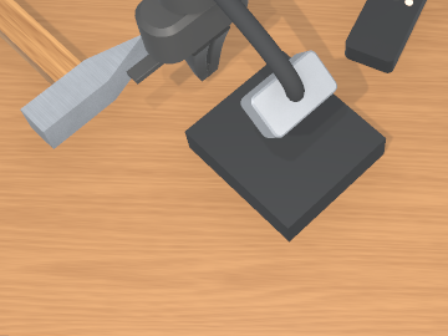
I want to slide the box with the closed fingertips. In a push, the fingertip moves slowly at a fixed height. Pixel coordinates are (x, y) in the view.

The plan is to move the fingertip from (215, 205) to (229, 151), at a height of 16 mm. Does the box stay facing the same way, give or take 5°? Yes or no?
No
